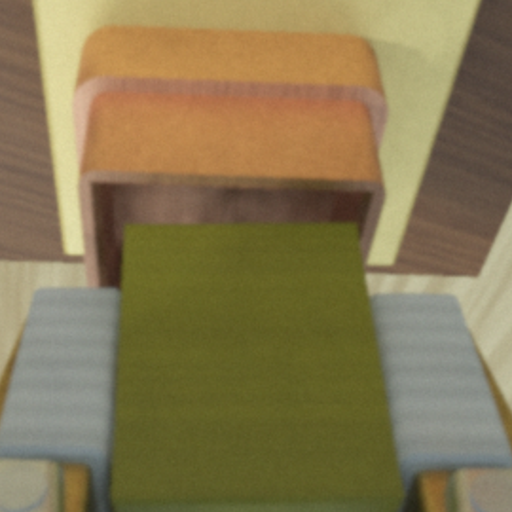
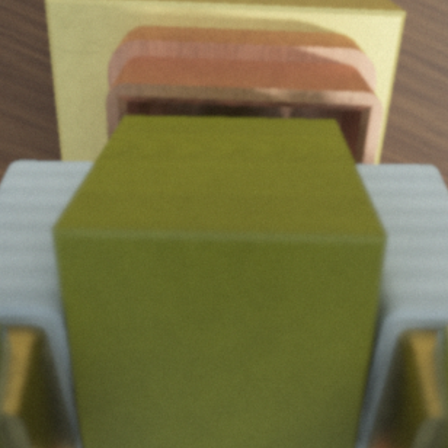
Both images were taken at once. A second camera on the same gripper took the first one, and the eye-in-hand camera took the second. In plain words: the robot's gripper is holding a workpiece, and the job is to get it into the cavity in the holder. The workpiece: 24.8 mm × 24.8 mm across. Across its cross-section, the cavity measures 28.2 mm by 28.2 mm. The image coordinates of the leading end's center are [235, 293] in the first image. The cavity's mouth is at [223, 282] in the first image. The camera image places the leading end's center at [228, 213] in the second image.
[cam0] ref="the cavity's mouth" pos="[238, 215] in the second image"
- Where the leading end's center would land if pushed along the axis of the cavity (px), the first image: [234, 287]
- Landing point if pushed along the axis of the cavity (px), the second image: [228, 209]
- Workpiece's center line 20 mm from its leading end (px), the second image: [222, 293]
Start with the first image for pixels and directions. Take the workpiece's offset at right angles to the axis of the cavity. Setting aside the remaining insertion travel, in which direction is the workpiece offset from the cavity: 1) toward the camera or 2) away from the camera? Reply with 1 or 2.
2
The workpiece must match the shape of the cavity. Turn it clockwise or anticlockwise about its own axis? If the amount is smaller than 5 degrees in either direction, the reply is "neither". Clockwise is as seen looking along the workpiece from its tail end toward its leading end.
neither
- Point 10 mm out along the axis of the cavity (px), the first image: [224, 348]
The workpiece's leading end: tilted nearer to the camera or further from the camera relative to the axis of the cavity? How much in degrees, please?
3 degrees nearer
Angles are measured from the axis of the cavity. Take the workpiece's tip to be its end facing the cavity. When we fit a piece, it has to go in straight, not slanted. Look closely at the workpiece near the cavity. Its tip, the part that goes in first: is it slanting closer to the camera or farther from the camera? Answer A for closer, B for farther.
A
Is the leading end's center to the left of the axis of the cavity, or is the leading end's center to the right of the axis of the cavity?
Right
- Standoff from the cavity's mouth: 1.0 mm
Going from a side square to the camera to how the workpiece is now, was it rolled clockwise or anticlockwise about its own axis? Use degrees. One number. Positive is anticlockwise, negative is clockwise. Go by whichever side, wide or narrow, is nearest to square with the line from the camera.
-5
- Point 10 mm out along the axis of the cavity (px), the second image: [240, 253]
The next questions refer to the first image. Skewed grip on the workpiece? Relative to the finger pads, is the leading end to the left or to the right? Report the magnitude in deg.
2 degrees left
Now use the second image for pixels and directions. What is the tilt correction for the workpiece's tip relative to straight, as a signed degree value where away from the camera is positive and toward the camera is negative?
-3°
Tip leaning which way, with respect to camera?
Away from the camera.
